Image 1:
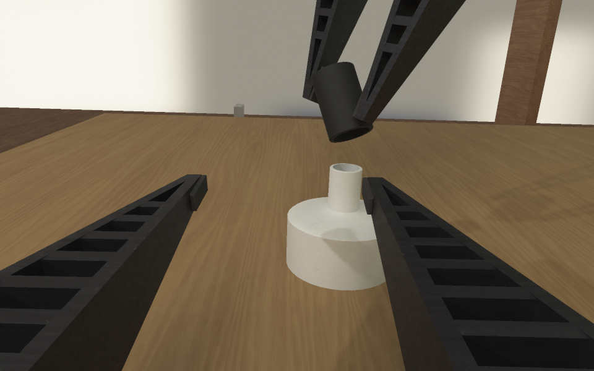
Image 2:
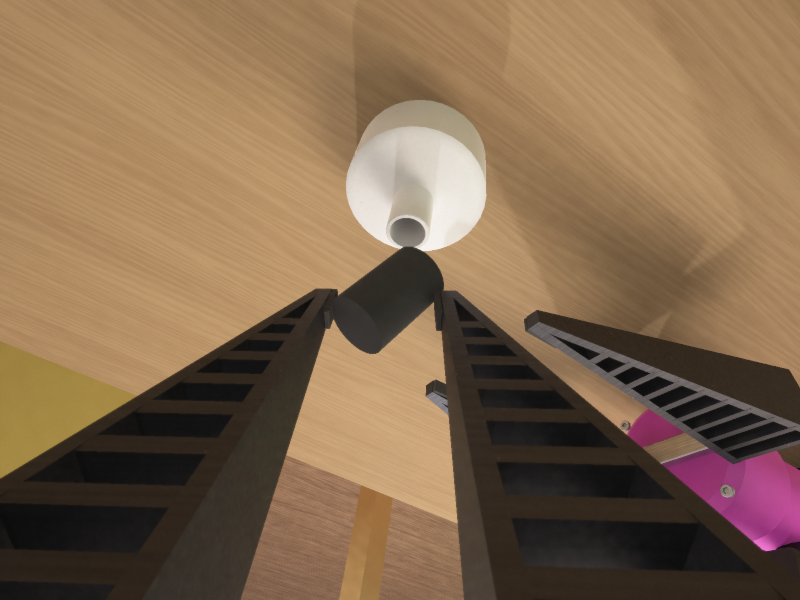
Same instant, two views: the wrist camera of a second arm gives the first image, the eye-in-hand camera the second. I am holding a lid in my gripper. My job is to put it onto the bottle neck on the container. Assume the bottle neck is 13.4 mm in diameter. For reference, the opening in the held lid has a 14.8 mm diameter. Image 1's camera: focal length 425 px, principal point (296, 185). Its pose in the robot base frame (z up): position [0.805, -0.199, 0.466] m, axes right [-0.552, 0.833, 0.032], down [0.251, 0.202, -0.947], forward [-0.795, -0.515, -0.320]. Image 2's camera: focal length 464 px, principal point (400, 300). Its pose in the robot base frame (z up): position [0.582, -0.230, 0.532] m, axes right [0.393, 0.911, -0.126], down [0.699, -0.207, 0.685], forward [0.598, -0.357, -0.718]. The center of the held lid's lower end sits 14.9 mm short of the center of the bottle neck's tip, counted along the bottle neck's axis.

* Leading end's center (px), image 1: (351, 134)
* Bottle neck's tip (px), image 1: (346, 167)
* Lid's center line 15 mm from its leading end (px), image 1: (340, 99)
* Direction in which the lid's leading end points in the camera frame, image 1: [0.27, 0.95, -0.14]
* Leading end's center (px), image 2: (419, 273)
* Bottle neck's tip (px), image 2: (407, 233)
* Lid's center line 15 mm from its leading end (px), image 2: (384, 302)
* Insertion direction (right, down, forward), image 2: [0.13, -0.68, 0.72]
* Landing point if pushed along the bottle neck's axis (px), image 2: (423, 242)
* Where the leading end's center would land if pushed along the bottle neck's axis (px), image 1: (348, 171)

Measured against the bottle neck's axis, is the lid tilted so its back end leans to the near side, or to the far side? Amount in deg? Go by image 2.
4.5° to the far side

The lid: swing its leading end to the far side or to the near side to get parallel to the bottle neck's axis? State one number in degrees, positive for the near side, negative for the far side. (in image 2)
-4.5

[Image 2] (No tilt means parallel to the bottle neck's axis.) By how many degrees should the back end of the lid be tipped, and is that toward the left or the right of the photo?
31.8°, toward the right.

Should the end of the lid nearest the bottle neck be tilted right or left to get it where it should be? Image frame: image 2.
left

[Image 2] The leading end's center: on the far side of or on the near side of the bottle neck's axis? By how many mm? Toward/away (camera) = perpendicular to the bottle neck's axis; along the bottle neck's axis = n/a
2.3 mm to the far side

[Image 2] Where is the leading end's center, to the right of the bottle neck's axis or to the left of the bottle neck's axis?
Right

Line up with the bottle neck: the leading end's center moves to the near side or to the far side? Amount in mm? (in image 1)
5.7 mm to the far side

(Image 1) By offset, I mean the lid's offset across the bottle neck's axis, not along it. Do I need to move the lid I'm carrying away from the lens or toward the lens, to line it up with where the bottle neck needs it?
I need to move it away from the lens.
